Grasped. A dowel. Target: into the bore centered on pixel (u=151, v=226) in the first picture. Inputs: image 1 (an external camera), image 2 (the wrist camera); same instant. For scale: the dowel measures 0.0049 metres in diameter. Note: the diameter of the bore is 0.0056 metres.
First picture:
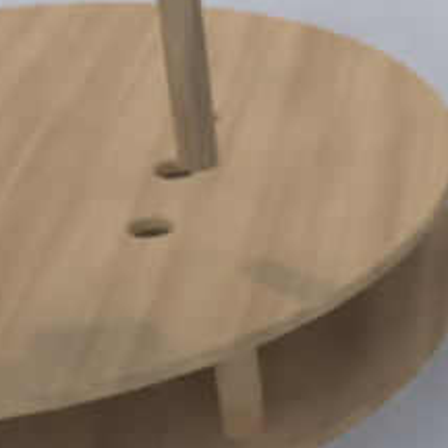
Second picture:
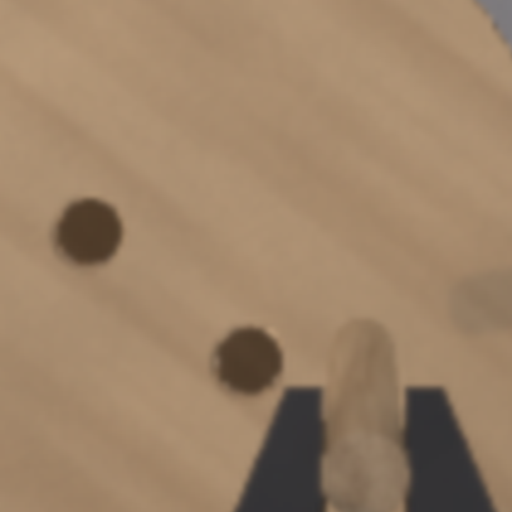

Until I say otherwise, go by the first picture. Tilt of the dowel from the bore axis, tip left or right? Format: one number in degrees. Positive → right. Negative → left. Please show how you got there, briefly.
Tip at (198, 163)
10 mm back along its center line: (188, 82)
If it were straight, that would be at (187, 82)
The difference has a component of 1.6 px right
At about 8.8 px/mm, that's 1.6 / 8.8 = 0.2 mm
Its rear end leans asin(0.2 / 10) = 1° that way, so its tip points left
Answer: -1

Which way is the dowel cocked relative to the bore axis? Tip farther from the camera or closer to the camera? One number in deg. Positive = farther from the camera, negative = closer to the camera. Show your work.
If it were straight, the dowel would be seen about 66° from end-on
It's seen about 67° from end-on
Its rear end leans 67 - 66 = 1° farther from the camera, so its tip points closer to the camera
Answer: -1

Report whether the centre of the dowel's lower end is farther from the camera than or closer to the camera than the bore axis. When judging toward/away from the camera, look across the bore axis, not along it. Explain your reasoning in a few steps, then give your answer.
The first picture: tip at (198, 163), bore at (151, 226)
The second picture: tip at (362, 350), bore at (249, 362)
Let g be the gap along the axis, d the offset away from the first picture's camera, and s the offset to the right in the first picture
s ≈ 6.6 mm
In the first picture it looks 6.5 mm out along the axis: 0.91 g + 0.42 d - 0.01 s = 6.5
In the second picture it looks 8.0 mm across the axis (right is positive): -0.99 d + 0.14 s = 8.0
Solving: g = 10.5 mm, d = -7.1 mm
Answer: closer

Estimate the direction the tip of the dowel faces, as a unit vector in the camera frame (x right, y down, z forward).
[0.02, 0.84, 0.54]

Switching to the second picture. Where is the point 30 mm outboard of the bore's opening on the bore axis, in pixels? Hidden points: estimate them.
(220, 461)

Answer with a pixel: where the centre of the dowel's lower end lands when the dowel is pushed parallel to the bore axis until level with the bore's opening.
(362, 323)

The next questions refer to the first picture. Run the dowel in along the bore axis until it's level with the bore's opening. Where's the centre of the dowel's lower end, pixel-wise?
(210, 244)

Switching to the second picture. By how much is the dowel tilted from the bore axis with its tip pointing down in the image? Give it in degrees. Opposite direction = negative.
1

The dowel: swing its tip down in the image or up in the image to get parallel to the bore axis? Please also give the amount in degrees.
up, 1°
